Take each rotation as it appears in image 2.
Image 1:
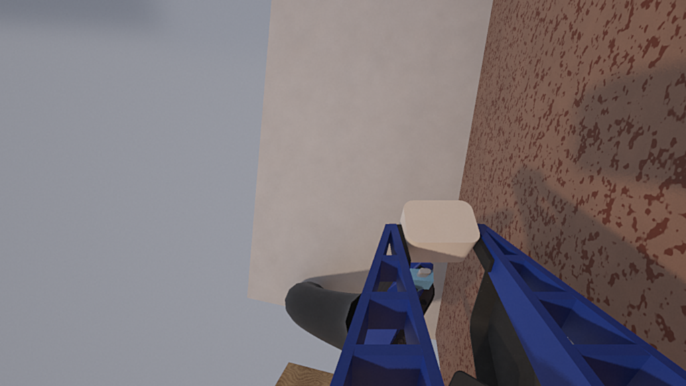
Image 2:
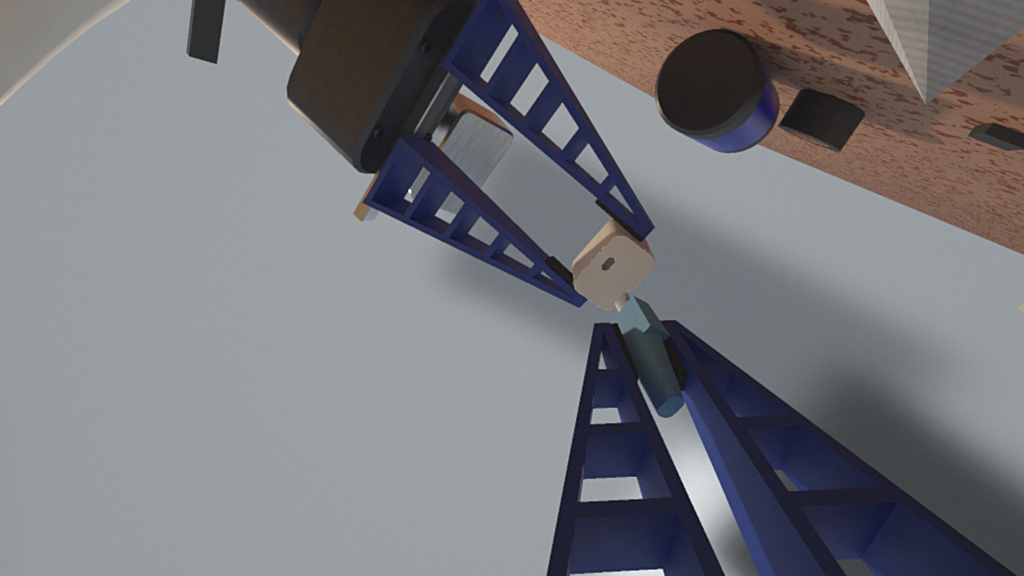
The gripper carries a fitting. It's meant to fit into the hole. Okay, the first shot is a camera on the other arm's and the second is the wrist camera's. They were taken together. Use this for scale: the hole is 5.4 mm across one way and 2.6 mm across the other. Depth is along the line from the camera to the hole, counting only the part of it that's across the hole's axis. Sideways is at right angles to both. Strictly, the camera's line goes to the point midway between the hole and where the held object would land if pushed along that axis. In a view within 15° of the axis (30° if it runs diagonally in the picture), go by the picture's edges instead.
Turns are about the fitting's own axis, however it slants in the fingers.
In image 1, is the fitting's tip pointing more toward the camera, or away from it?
Toward

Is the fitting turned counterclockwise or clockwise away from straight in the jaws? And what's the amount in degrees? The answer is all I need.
Clockwise, 31°
